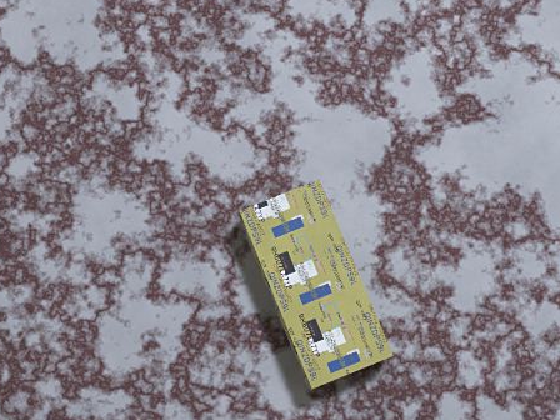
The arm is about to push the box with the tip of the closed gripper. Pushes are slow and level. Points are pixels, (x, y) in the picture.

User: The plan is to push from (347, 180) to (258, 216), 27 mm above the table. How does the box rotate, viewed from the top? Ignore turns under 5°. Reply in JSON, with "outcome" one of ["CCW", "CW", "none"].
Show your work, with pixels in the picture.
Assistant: In the picture, it goes mostly left.
The center of mass is at (313, 285).
The push's line passes above the center of mass.
Pushing left, above the center of mass, turns it counterclockwise.
Answer: {"outcome": "CCW"}
